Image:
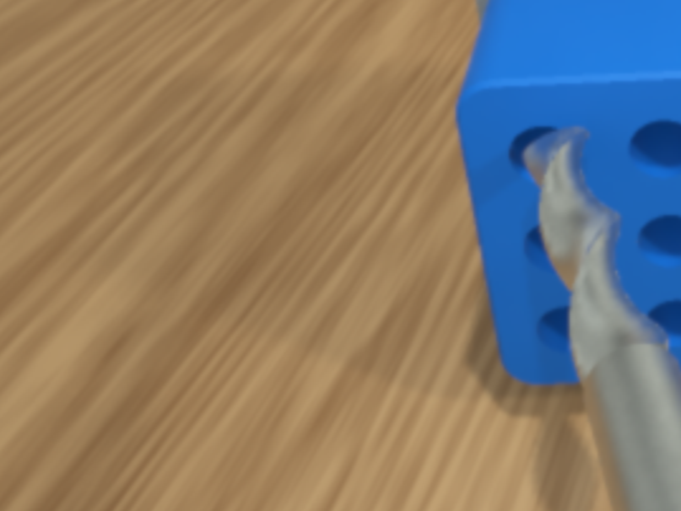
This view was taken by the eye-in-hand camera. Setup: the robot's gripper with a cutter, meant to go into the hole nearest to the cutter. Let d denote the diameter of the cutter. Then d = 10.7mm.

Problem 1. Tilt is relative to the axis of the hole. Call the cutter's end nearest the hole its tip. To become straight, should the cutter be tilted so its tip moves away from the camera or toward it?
It should be tilted so its tip moves toward the camera.
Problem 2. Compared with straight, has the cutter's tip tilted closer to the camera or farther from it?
Farther from the camera.
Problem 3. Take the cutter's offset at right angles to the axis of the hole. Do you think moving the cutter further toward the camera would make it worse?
Yes
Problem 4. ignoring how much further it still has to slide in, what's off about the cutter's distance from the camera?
it's too close
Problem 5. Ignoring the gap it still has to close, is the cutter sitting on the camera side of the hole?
Yes
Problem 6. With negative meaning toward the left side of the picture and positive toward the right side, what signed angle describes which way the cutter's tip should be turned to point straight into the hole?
+12°
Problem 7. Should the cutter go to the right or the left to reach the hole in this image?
The left
